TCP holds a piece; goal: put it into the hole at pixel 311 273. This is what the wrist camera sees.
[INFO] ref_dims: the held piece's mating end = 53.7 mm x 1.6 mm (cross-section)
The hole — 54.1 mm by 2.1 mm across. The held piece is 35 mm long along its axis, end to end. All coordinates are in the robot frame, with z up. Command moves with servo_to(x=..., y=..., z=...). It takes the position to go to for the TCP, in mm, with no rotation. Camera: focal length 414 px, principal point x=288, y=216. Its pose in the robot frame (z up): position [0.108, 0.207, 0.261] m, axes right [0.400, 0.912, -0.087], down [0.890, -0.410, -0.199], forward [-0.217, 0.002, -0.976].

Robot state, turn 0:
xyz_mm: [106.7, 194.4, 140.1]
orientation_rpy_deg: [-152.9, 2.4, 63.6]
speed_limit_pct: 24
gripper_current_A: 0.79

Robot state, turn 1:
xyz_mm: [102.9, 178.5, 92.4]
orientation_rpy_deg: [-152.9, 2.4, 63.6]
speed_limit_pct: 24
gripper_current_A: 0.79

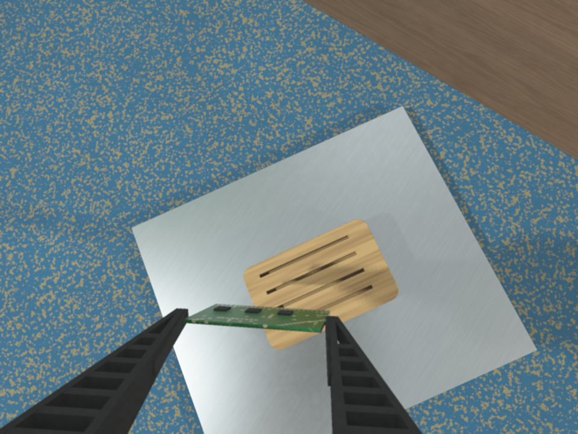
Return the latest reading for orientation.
[-152.9, 2.4, 63.6]
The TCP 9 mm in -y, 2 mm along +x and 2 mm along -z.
servo_to(x=104.9, y=169.5, z=90.4)
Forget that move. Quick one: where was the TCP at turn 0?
[106.7, 194.4, 140.1]
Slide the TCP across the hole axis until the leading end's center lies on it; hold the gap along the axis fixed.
servo_to(x=92.8, y=201.7, z=92.4)
